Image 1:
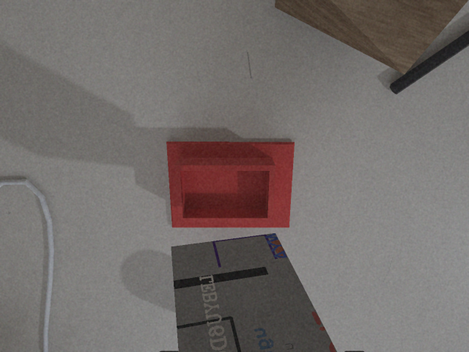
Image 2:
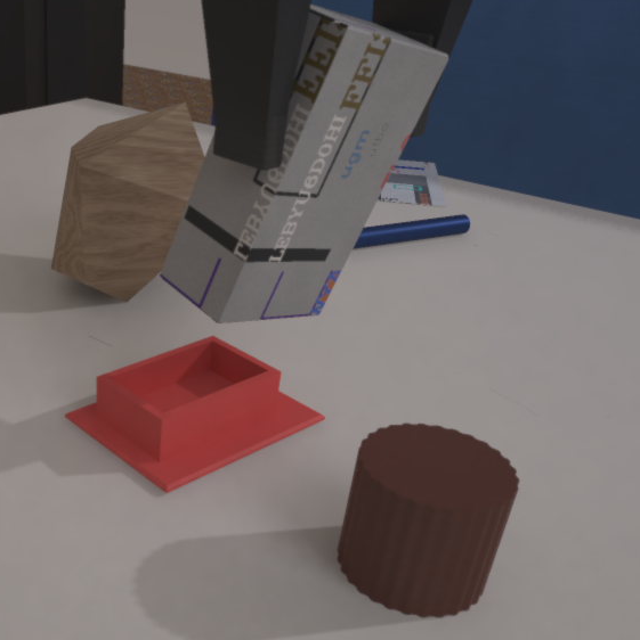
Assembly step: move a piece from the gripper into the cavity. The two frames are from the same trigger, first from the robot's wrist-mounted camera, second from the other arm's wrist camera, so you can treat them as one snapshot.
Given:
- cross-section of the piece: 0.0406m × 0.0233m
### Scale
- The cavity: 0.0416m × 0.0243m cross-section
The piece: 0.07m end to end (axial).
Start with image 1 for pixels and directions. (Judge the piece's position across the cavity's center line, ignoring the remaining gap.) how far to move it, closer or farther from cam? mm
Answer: closer, 16.3 mm

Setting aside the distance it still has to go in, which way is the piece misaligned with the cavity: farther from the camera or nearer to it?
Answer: Farther

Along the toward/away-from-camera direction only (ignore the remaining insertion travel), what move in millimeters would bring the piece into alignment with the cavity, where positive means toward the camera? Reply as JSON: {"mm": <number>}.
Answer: {"mm": 16.3}

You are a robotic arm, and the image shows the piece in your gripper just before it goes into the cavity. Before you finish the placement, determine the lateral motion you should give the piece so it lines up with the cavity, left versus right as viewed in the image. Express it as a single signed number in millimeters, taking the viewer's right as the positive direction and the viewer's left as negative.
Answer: -1.4 mm

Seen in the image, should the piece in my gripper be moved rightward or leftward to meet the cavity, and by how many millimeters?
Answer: Leftward, 1.4 mm

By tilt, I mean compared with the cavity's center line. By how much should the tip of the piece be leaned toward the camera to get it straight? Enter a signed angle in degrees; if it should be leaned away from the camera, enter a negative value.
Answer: -10.3°

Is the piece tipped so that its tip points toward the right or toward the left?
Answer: Its tip points toward the left.
